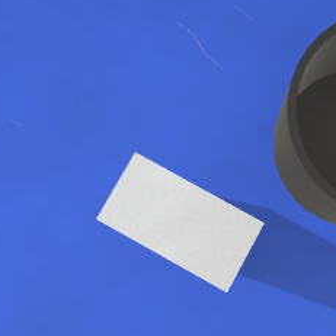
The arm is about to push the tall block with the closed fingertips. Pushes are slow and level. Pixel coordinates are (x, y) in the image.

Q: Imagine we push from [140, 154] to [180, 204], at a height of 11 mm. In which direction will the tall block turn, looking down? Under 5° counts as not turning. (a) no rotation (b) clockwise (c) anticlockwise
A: a
